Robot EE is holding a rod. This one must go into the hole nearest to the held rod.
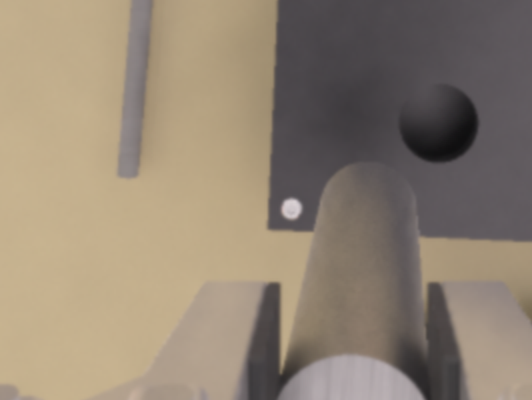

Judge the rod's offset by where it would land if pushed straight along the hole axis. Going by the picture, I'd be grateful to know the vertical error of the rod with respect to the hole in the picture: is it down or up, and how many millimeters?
Down, 8 mm
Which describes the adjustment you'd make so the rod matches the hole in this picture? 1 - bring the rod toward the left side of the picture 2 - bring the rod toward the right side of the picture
2
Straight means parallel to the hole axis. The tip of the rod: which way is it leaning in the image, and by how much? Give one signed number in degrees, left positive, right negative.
-3°
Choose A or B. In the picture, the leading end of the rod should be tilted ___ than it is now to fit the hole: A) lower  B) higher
A
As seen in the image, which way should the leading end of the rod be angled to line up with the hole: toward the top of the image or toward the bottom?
bottom
